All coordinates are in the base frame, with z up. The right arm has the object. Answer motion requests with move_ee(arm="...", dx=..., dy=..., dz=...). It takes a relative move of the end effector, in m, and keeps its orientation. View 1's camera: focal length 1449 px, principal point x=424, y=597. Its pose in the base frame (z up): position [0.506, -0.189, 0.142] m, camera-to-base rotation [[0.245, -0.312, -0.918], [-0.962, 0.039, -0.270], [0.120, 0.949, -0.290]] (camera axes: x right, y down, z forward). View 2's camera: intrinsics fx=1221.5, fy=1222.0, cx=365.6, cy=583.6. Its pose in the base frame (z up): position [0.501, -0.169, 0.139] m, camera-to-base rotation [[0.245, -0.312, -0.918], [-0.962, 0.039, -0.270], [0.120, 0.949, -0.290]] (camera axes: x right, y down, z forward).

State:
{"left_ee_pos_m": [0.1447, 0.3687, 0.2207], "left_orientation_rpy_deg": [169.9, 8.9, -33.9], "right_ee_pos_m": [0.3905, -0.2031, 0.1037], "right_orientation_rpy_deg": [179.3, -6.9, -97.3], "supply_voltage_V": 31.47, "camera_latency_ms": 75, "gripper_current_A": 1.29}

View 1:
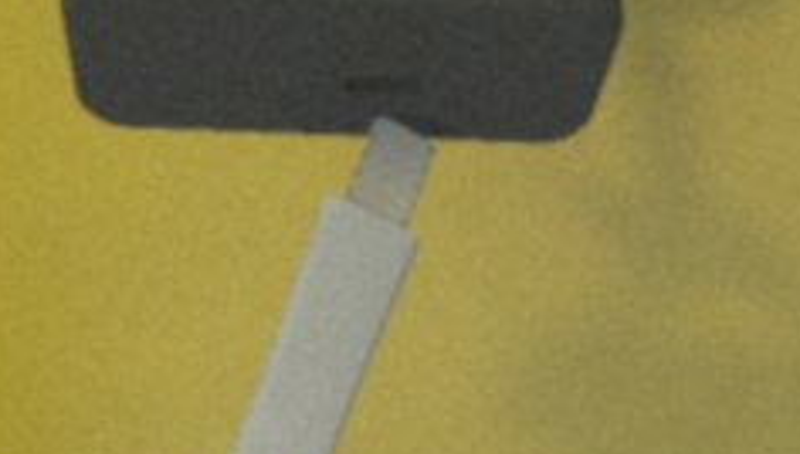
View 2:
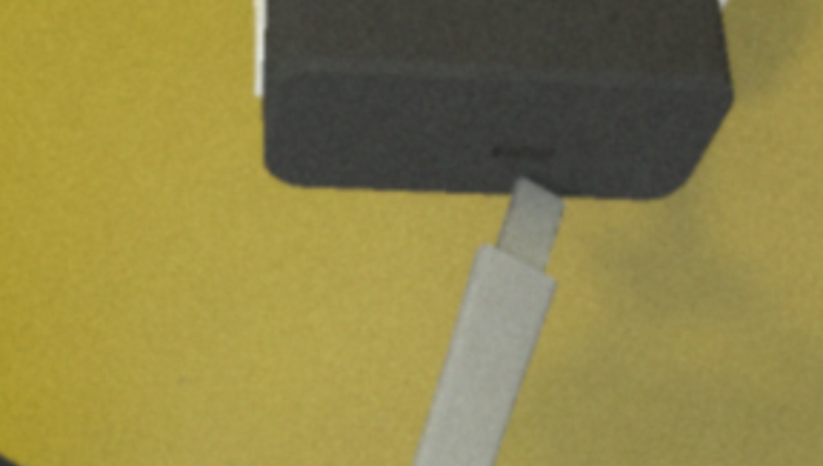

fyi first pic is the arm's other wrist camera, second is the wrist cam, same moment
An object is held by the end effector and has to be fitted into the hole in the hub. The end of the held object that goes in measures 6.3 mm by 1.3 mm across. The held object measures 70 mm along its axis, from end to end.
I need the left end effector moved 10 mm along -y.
move_ee(arm="left", dx=0.0000, dy=-0.0100, dz=0.0000)
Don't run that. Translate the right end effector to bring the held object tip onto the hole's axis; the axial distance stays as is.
move_ee(arm="right", dx=0.0018, dy=0.0026, dz=-0.0002)
